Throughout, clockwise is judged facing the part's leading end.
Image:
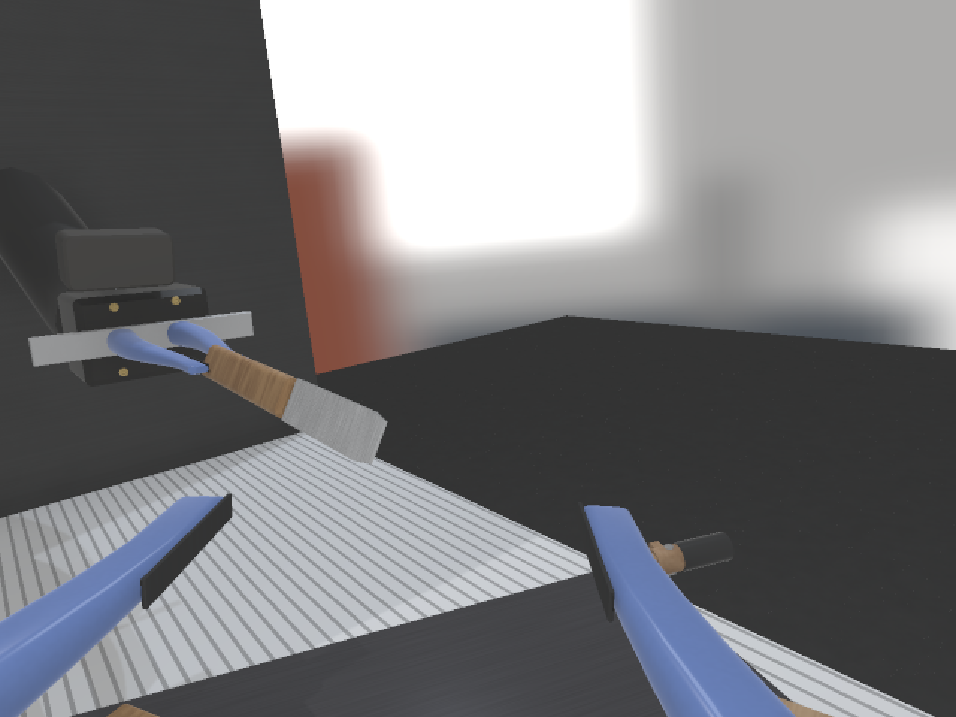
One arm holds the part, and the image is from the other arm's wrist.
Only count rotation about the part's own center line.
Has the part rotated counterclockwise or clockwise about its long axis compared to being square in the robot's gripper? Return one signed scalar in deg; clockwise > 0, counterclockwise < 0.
27
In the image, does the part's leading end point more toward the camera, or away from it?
Toward
